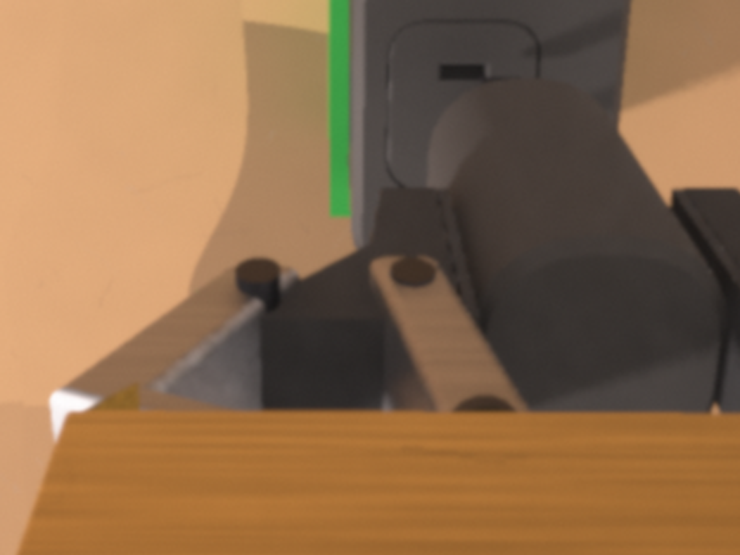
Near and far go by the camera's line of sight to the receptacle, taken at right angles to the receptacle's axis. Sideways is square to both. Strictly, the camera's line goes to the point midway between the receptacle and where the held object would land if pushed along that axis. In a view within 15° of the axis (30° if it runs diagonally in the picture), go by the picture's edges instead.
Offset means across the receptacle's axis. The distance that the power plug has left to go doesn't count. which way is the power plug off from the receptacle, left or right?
right
